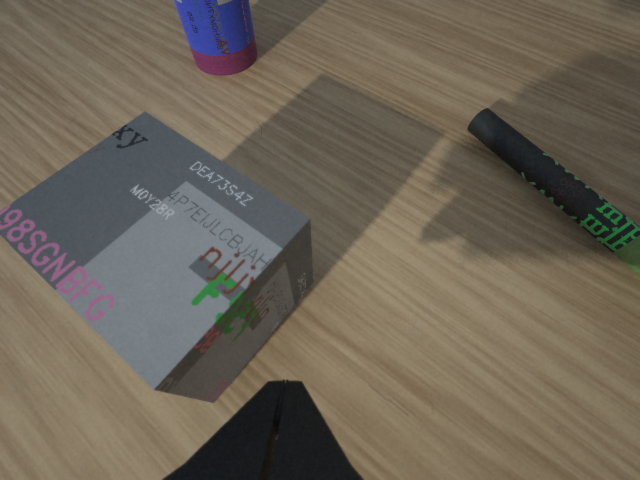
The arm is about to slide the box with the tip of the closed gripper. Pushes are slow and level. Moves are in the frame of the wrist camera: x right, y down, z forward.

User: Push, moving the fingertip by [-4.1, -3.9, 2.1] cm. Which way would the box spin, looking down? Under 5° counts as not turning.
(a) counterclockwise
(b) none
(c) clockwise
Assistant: b

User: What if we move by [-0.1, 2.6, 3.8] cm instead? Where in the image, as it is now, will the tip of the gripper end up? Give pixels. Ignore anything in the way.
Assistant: [293, 410]

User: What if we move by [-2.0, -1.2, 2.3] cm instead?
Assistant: [234, 324]

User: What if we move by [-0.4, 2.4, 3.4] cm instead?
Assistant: [284, 409]

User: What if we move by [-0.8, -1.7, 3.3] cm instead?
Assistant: [274, 305]
